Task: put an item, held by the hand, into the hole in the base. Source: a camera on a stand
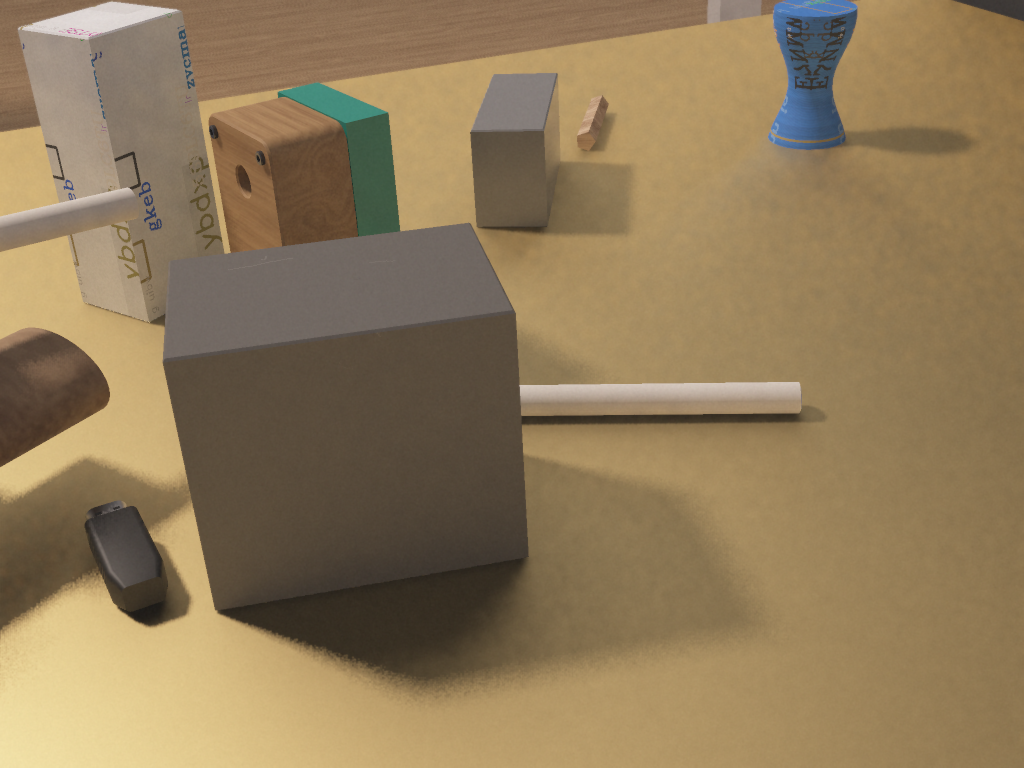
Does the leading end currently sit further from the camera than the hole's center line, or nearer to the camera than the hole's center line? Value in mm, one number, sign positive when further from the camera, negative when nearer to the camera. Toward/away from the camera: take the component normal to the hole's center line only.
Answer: -3

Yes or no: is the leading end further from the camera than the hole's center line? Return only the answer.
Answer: No

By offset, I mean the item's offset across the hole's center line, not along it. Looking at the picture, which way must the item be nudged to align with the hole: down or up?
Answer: Down

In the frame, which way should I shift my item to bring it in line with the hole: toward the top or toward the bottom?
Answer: bottom

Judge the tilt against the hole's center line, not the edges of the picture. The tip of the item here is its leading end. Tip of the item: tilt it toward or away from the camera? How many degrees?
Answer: Toward, 7°
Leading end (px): [131, 203]
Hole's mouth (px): [243, 181]
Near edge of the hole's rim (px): [248, 180]
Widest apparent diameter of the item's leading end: 32 px
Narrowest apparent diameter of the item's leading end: 13 px
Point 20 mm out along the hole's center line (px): [181, 197]
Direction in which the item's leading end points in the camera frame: [0.74, -0.30, 0.60]
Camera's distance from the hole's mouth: 39.8 cm
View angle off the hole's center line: 69°
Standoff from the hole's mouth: 36 mm
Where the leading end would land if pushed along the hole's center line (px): [245, 173]
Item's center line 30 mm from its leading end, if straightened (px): [27, 230]
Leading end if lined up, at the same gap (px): [130, 211]
